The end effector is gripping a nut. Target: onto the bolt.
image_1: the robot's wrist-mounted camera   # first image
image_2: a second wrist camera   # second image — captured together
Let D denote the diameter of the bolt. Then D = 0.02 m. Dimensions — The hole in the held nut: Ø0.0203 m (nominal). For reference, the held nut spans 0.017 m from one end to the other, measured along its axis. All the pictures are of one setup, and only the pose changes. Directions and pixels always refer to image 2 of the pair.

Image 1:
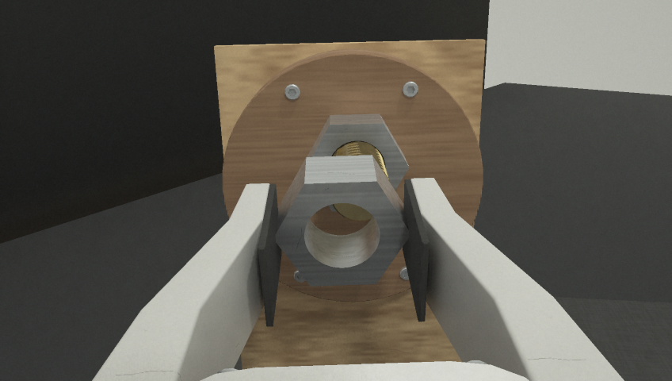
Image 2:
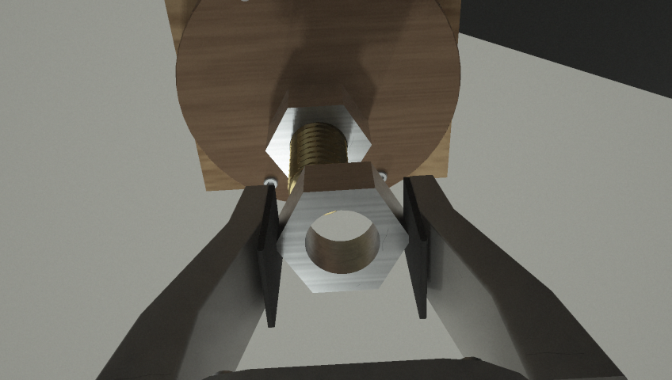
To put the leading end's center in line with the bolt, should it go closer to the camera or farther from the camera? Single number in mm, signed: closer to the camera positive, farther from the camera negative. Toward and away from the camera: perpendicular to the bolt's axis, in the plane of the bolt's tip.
-0.1
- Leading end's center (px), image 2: (340, 212)
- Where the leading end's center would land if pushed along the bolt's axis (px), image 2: (339, 191)

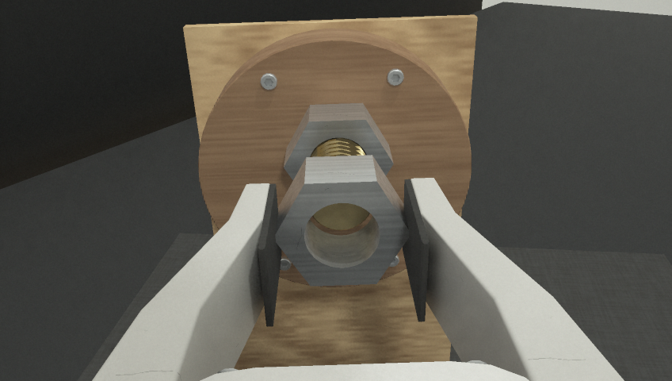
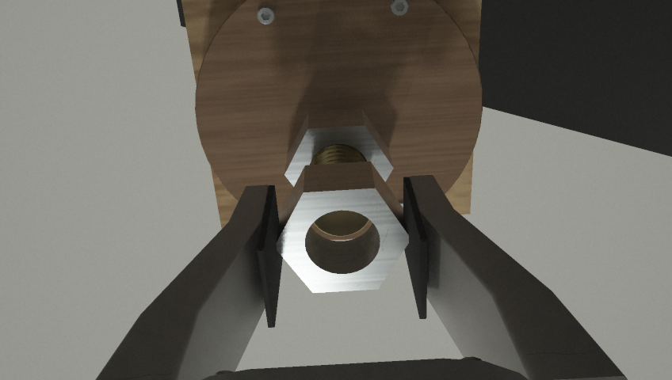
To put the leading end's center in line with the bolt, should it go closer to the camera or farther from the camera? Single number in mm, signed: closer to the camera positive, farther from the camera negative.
0.0
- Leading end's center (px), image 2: (340, 212)
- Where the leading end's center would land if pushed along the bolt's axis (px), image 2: (340, 209)

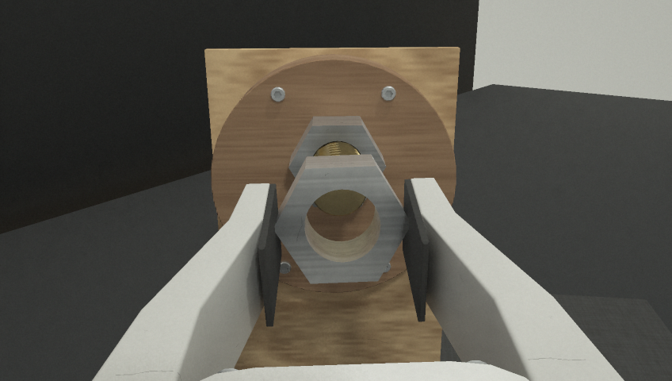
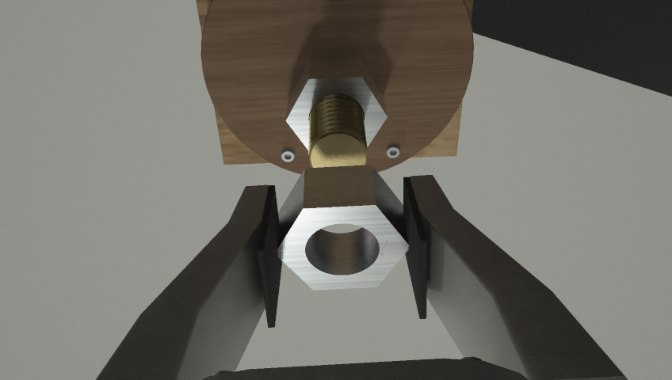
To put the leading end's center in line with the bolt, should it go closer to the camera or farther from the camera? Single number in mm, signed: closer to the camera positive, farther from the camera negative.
2.5
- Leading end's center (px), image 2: (340, 208)
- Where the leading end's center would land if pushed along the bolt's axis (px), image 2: (338, 164)

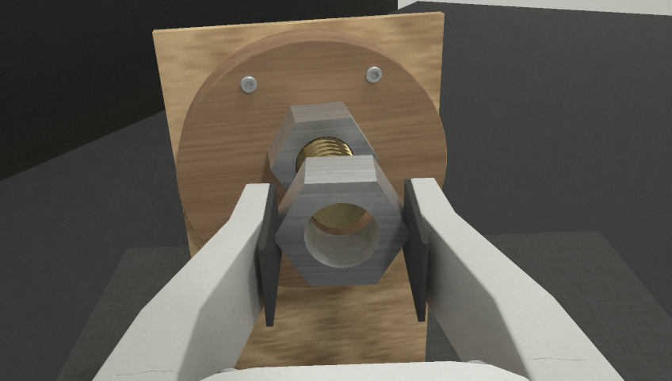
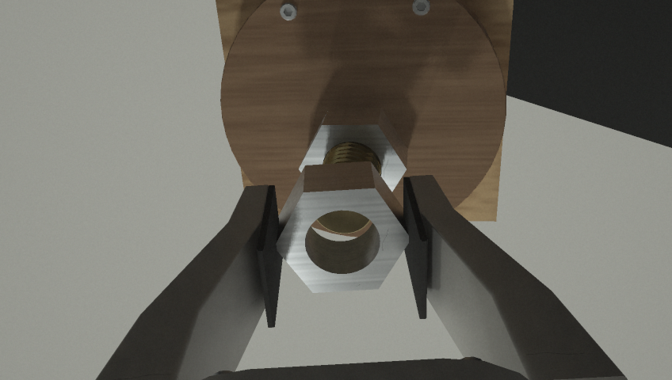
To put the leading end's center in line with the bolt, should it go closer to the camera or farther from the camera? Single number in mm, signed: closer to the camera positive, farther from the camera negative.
0.0
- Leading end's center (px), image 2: (340, 212)
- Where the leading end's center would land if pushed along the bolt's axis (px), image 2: (342, 207)

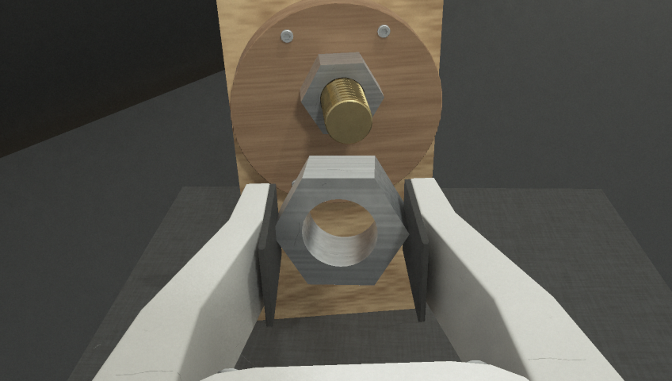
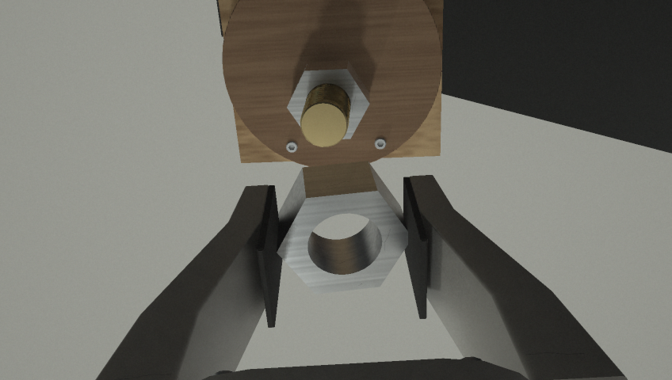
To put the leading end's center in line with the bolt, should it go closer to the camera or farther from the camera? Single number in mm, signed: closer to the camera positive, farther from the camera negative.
1.4
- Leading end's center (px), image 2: (338, 211)
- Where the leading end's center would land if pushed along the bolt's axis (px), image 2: (346, 132)
